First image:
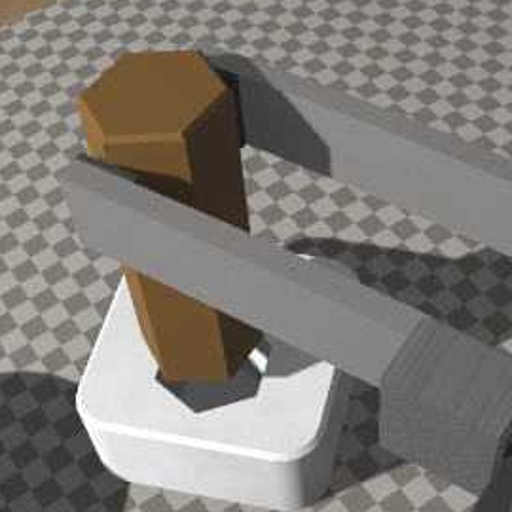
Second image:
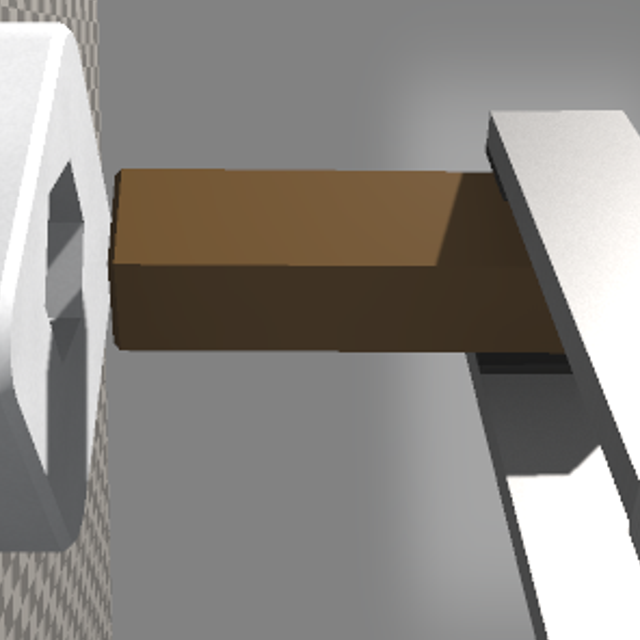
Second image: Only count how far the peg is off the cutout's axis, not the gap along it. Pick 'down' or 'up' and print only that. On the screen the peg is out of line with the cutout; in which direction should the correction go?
down

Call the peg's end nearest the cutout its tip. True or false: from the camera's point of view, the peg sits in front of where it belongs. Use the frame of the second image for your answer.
False
